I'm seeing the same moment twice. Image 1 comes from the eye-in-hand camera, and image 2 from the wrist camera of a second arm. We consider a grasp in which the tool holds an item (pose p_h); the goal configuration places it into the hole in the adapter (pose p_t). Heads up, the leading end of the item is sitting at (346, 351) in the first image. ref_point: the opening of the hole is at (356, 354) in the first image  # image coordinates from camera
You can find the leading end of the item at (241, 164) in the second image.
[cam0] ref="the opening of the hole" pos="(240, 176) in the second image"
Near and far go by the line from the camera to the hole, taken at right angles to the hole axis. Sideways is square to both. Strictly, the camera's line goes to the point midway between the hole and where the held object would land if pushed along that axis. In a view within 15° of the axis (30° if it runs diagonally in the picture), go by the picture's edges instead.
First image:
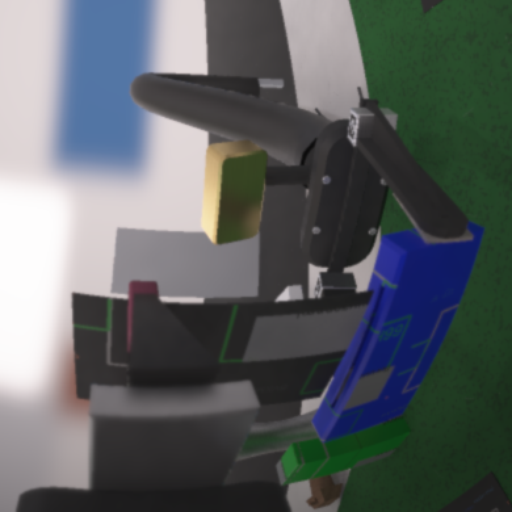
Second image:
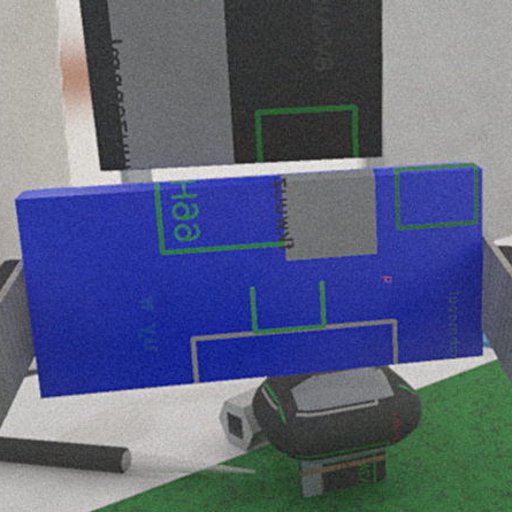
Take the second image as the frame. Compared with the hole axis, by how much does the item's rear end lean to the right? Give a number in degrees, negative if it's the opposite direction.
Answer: 0
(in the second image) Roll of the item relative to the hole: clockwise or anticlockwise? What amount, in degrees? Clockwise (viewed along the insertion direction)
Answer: clockwise, 6 deg
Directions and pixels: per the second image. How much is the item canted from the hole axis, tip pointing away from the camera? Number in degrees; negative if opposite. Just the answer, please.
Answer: 6
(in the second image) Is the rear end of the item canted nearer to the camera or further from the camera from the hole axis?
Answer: nearer
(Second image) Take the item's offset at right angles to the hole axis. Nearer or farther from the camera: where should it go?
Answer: farther
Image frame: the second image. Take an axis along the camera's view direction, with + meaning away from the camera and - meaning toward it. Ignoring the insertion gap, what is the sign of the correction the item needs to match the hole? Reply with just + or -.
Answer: +
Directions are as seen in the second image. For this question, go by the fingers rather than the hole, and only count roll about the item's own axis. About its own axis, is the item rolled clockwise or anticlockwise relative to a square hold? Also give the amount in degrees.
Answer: clockwise, 6 deg
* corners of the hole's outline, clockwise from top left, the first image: (379, 286), (383, 289), (332, 407), (330, 404)
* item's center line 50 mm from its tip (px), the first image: (194, 364)
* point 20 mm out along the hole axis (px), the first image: (301, 368)
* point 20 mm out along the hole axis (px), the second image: (233, 71)
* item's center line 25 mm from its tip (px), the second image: (232, 25)
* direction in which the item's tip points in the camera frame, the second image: [0.05, 0.96, 0.28]
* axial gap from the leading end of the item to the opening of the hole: 2.3 mm
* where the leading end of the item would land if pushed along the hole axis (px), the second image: (242, 176)
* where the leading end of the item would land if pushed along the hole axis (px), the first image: (351, 349)
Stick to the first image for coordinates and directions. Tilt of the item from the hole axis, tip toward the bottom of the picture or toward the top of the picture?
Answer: down
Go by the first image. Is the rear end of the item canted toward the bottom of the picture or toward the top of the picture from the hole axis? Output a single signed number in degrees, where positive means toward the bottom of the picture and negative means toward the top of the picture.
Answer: -4
